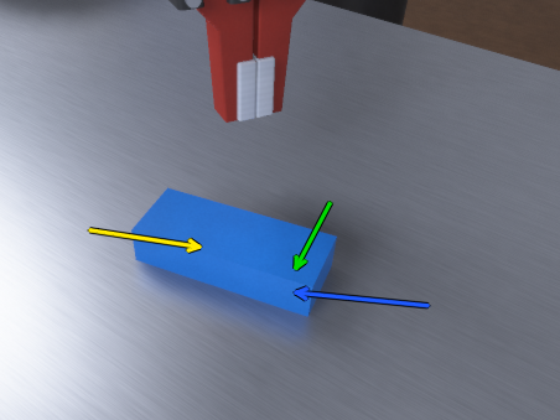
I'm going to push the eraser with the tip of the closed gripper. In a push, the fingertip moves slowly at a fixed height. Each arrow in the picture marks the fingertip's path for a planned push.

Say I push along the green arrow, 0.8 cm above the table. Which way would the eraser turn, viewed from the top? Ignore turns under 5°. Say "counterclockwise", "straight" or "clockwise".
clockwise

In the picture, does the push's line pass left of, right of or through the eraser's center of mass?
Right of it

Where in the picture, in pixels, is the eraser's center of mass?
(233, 248)

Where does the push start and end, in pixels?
From (329, 203) to (296, 267)
